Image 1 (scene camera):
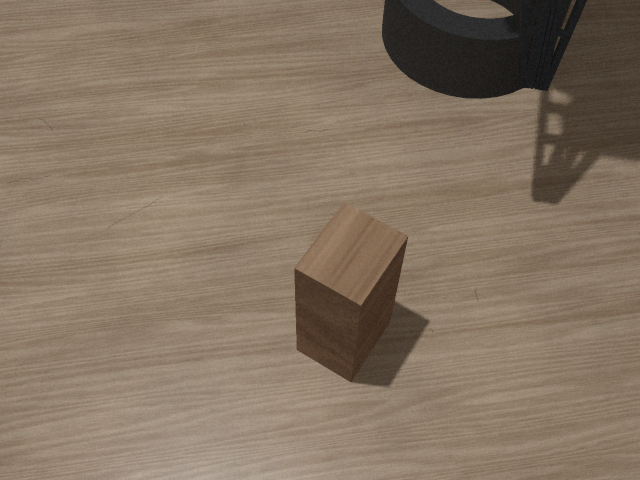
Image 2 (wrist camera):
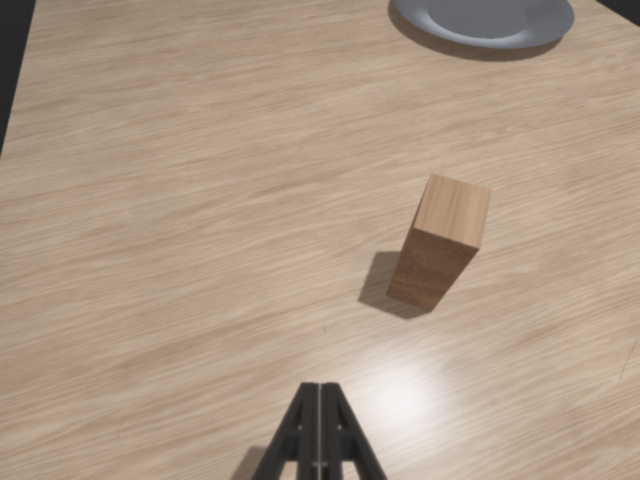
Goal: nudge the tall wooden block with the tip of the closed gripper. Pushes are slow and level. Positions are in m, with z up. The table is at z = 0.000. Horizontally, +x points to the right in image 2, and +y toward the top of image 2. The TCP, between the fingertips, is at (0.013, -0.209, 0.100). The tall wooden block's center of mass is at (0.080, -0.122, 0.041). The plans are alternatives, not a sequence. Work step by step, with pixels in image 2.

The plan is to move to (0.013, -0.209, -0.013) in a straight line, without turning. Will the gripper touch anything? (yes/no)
Path of the gripper's tip: (319, 390) to (319, 421)
Height above the table: 0.100 m to -0.013 m
After 0.099 m, a finger hits the table at (323, 424).
Answer: yes

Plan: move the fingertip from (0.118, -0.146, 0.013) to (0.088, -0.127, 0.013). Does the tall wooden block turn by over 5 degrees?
Center of mass: (431, 250)
Path: (486, 305) to (433, 278)
The line of the push goes through the center of mass.
That leaves almost no lever to turn it.
Answer: No.
